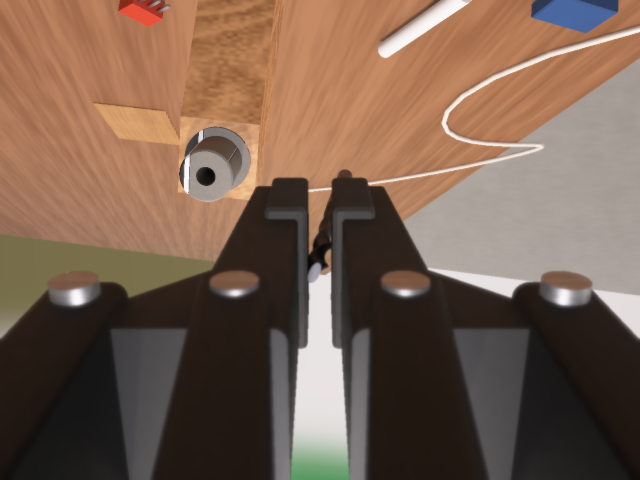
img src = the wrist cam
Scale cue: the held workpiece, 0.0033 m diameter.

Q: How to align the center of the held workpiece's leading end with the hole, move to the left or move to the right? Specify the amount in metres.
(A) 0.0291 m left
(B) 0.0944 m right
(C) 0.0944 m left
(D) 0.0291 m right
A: A
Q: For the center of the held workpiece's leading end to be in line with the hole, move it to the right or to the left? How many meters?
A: 0.0291 m left
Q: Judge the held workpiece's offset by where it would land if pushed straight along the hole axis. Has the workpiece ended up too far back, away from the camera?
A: No
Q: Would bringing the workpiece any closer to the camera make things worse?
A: Yes
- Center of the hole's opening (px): (205,176)
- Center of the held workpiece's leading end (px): (345,176)
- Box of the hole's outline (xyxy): [196, 166, 215, 185]
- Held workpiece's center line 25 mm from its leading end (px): (335,208)
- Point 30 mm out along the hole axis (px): (175,219)
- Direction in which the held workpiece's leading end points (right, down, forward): [0.11, -0.33, 0.94]
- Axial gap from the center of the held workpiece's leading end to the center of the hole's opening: 0.0016 m
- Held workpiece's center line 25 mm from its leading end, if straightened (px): (346,211)
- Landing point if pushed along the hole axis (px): (345,174)
